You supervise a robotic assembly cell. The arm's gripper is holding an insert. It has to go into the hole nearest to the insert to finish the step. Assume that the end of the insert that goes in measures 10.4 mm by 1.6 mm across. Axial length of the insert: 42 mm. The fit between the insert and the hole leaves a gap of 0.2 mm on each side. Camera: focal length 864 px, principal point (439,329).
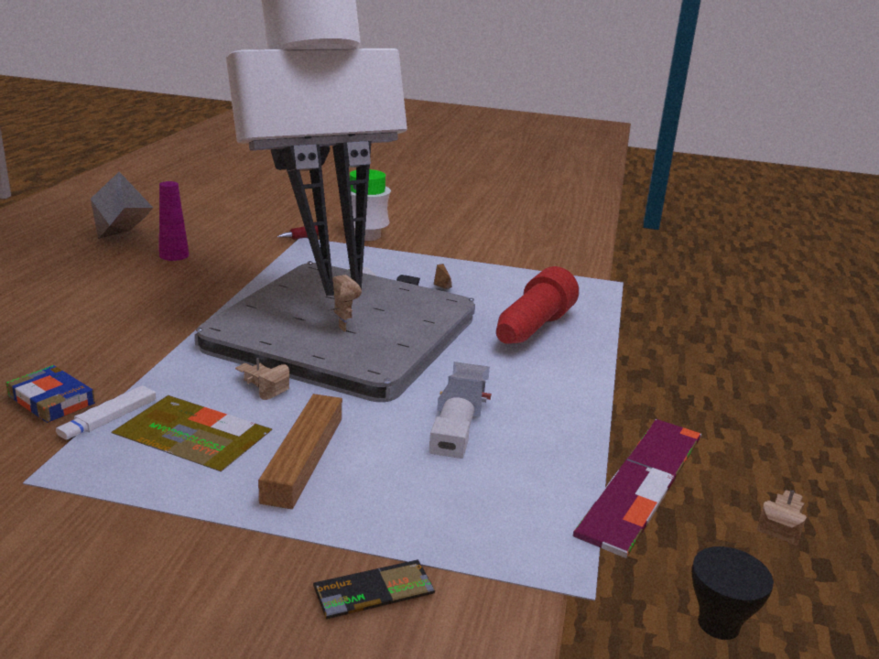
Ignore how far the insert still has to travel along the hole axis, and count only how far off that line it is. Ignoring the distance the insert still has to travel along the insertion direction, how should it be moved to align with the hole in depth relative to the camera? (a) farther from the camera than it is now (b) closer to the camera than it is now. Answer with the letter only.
b
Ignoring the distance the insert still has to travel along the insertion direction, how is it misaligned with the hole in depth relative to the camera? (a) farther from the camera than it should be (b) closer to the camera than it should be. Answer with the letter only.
a
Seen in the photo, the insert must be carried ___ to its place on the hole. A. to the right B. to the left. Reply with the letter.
A
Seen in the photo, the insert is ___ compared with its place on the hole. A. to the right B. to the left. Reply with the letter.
B
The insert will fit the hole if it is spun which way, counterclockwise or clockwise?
counterclockwise
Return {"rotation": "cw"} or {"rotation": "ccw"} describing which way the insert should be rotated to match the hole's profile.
{"rotation": "ccw"}
